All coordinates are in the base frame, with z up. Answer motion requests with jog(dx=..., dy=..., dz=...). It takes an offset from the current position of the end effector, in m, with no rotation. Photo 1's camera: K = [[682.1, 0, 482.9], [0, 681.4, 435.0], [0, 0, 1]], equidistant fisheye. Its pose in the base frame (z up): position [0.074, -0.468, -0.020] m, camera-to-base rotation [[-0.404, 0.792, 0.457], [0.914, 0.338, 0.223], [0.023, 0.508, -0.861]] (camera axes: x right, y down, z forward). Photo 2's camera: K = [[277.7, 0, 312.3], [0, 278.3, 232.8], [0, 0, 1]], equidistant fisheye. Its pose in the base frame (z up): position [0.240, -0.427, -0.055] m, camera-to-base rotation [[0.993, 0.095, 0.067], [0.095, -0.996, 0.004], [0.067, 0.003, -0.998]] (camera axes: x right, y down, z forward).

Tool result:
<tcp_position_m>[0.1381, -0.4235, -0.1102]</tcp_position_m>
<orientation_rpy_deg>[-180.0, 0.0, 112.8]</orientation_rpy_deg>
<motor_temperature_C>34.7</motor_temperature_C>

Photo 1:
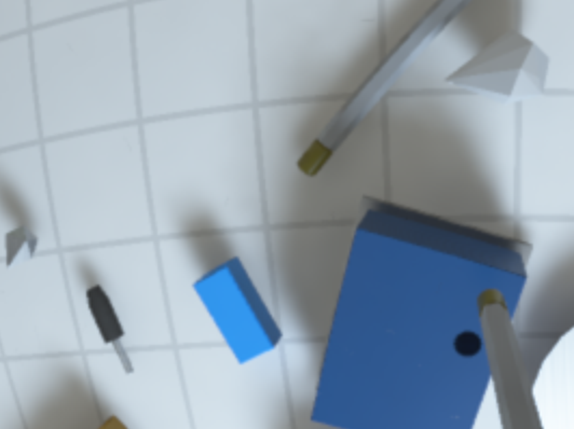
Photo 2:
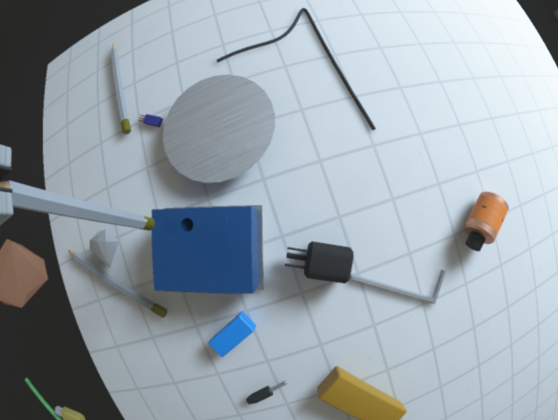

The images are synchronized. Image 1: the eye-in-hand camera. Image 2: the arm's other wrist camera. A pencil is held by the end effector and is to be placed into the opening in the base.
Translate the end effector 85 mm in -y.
jog(dx=0.0000, dy=-0.0850, dz=0.0000)
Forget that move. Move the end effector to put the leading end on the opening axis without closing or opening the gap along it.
jog(dx=0.0231, dy=0.0019, dz=0.0000)
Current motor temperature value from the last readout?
34.7 C
